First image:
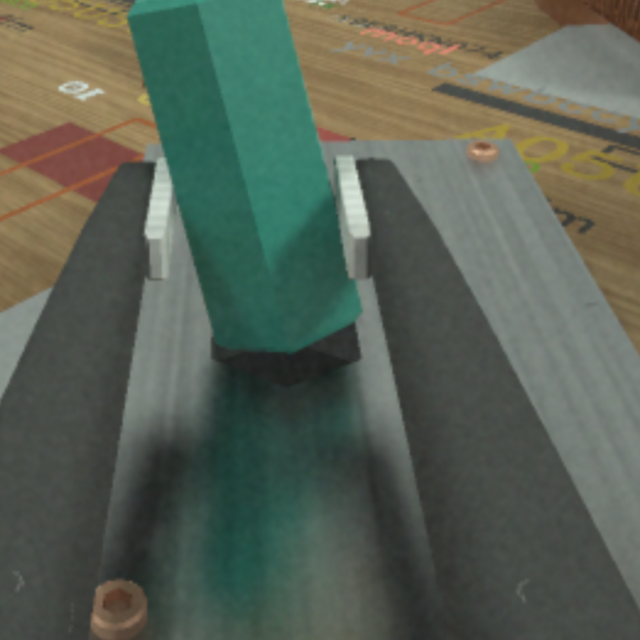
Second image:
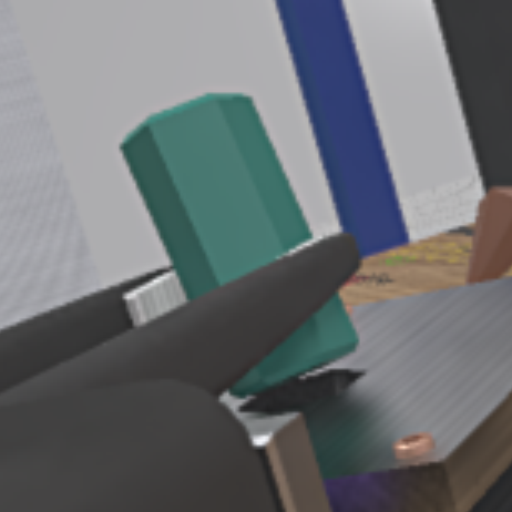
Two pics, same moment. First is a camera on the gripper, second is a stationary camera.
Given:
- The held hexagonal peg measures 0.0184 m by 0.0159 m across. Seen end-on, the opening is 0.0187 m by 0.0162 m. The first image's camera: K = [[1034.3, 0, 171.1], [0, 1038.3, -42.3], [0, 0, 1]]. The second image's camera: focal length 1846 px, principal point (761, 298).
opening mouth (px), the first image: (284, 333)
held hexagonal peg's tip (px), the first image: (290, 318)
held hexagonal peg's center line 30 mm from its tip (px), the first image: (220, 56)
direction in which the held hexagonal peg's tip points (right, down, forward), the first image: [0.26, 0.96, 0.07]
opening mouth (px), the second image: (302, 390)
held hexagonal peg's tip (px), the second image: (299, 375)
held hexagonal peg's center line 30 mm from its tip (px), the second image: (208, 171)
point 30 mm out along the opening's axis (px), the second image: (238, 177)
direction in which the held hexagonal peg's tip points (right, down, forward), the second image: [0.40, 0.91, 0.01]
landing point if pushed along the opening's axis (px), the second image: (304, 391)
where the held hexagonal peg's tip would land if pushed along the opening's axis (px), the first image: (290, 337)

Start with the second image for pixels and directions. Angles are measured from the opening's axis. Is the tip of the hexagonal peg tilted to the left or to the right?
The tip is tilted to the right.

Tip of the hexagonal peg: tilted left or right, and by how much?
Right by 7°

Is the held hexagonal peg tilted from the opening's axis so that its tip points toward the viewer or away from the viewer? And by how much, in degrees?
toward, 15°

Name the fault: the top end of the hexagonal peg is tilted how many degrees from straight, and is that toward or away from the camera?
15 degrees away from the camera

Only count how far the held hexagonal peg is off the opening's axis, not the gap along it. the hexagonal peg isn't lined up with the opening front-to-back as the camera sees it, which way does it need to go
back, away from the camera

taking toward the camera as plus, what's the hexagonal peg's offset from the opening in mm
+1.1 mm

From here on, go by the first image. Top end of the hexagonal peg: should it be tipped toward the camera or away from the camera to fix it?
toward

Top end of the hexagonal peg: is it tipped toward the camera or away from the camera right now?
away
